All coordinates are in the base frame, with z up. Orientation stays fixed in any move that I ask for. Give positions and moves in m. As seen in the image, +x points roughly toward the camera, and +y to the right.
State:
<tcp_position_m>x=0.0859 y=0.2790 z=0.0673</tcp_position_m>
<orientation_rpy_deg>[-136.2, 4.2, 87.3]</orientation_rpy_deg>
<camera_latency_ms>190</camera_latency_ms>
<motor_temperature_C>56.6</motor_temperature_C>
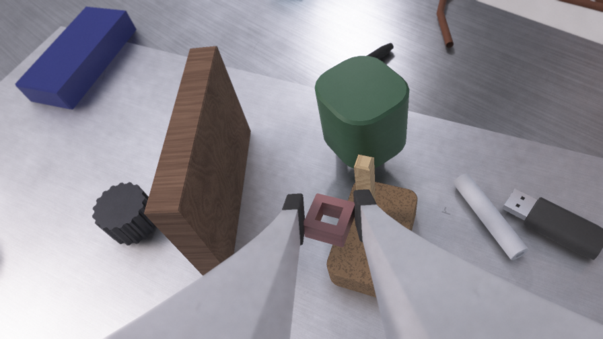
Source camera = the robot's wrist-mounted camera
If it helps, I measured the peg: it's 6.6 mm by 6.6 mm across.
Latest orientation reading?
[-136.2, 4.2, 87.3]
